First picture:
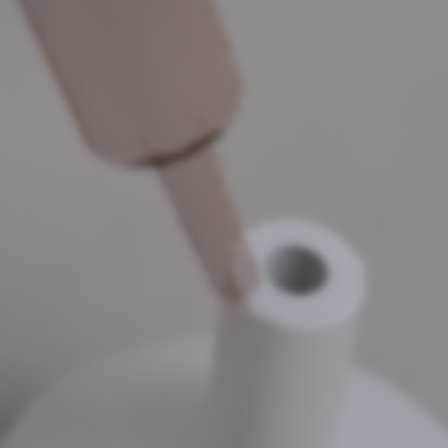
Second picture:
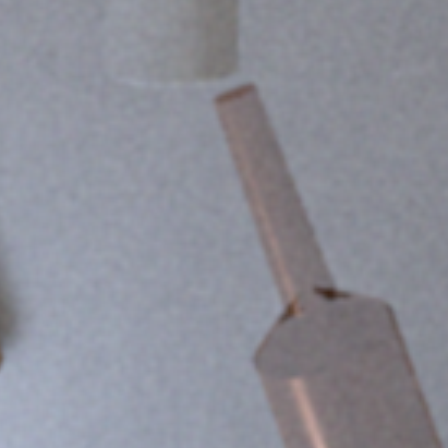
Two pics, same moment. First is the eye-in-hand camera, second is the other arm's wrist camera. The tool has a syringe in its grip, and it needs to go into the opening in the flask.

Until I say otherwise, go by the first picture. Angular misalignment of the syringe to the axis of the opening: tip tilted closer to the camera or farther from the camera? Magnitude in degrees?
farther, 5.6°
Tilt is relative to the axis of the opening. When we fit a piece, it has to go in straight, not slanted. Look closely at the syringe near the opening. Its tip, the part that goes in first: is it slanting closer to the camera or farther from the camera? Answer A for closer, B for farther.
B
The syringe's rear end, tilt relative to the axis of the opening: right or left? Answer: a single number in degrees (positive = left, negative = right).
19.6
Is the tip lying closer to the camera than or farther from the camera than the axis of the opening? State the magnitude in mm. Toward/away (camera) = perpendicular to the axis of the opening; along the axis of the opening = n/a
closer, 3.6 mm
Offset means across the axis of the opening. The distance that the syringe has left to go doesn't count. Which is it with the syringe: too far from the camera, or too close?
Too close to the camera, 3.6 mm.
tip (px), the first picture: (236, 282)
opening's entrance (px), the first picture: (296, 269)
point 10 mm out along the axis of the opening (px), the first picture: (311, 185)
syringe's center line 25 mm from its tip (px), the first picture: (146, 70)
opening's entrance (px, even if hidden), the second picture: (171, 71)
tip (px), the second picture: (234, 93)
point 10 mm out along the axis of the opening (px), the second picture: (171, 188)
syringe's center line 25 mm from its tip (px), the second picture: (337, 373)
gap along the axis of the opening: 1.3 mm
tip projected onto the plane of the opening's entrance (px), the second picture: (234, 78)
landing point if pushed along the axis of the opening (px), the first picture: (235, 292)
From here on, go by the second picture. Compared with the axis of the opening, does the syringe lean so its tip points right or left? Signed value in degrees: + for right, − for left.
-20.3
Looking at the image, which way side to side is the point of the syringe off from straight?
Left
